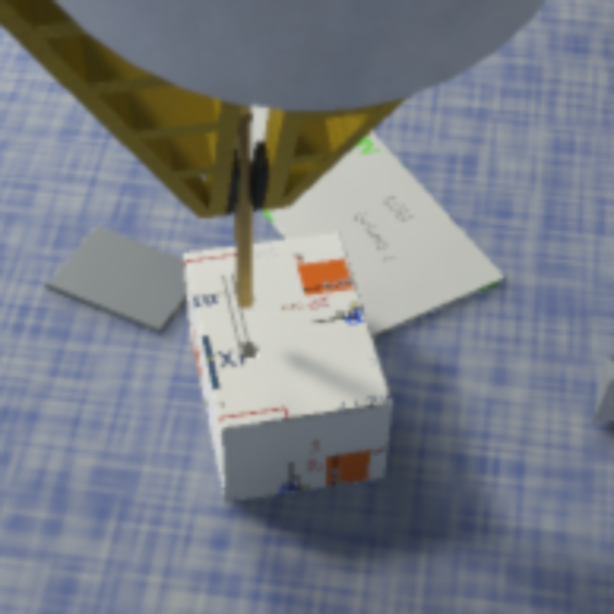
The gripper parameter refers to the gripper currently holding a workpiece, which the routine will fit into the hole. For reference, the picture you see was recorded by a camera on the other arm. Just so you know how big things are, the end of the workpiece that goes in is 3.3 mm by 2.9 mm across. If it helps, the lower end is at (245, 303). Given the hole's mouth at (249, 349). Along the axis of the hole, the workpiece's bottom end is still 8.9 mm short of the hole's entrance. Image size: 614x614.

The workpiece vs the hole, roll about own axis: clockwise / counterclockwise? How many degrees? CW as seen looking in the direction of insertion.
Unclear from this view: somewhere between 14° clockwise and 44° counterclockwise. I'd look again from closer, or from another side.

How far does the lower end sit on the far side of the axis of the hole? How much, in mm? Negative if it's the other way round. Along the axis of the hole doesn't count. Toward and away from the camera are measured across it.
3.8

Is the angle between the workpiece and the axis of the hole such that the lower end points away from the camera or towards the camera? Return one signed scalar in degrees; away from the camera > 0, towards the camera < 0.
0

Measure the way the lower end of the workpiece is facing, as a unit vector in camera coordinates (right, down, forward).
[-0.01, 0.56, 0.83]

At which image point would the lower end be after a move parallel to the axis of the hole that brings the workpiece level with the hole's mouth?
(246, 335)

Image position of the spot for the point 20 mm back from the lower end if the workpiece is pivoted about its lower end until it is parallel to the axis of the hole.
(243, 225)

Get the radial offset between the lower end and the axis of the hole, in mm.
3.8
